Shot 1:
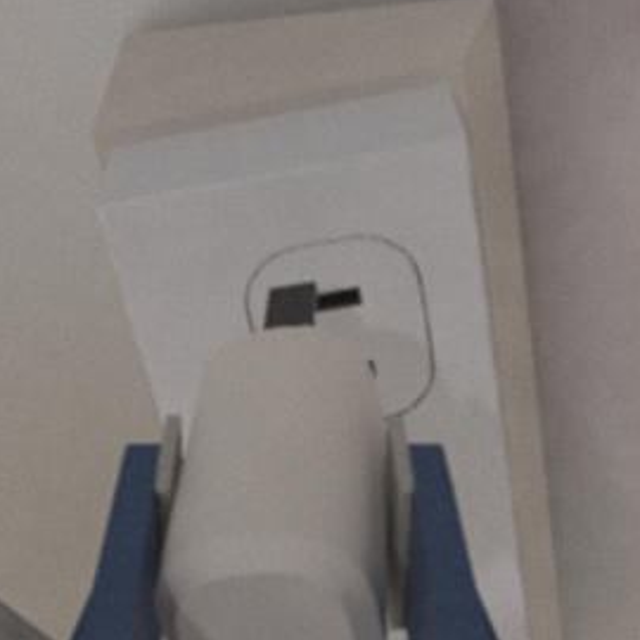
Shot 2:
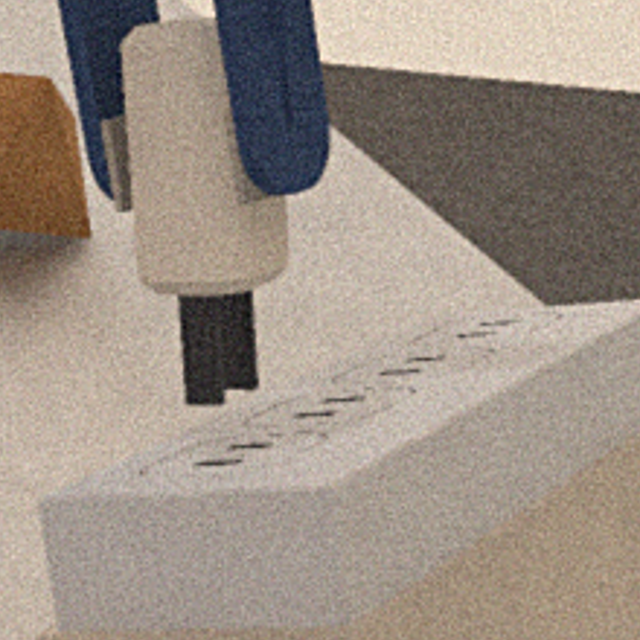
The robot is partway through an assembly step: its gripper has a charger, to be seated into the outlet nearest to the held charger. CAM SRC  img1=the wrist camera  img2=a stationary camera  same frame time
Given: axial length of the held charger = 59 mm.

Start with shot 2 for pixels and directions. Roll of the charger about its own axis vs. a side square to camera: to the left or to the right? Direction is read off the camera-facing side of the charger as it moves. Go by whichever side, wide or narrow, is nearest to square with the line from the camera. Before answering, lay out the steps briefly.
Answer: Across its tip, its midline runs from [204, 397] to [240, 398]
Square to the camera, that would run from [203, 399] to [242, 396]
So it's rolled about 26° to the left
Answer: Left
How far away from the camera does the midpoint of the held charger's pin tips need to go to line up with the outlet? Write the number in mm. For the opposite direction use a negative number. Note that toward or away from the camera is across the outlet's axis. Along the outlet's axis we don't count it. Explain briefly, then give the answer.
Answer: Shot 2: tip at [222, 397], outlet at [234, 454]
Shot 1: tip at [303, 328], outlet at [341, 337]
Let g be the gap along the axis, d the offset away from shot 2's camera, and s the offset to the right in shot 2
s ≈ -0.5 mm
In shot 2 it looks 9.2 mm out along the axis: 0.98 g + 0.17 d = 9.2
In shot 1 it looks -1.8 mm out along the axis: 0.51 g + 0.72 d + 0.47 s = -1.8
Solving: g = 11.1 mm, d = -10.1 mm
Answer: 10.1
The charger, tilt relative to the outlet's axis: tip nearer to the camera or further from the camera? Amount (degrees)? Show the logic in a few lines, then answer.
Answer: If it were straight, the charger would be seen about 81° from end-on
It's seen about 79° from end-on
Its tail end leans 81 - 79 = 2° nearer to the camera, so its tip points further from the camera
Answer: 2° further
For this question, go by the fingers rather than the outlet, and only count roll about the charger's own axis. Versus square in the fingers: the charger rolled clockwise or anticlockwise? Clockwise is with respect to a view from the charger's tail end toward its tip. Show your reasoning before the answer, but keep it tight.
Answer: Across its tip, its midline runs from [204, 397] to [240, 398]
Square in the fingers, that would run from [207, 396] to [238, 398]
So it's rolled about 13° anticlockwise
Answer: Anticlockwise
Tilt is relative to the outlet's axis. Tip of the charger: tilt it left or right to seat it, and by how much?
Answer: Right by 4°
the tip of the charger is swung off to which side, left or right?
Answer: left
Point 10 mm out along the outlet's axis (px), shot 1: [345, 374]
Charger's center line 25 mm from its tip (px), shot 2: [212, 241]
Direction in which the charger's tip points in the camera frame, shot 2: [0.07, 0.98, 0.21]
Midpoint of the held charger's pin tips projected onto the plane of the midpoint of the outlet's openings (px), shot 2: [232, 465]
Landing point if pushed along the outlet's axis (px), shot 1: [301, 288]
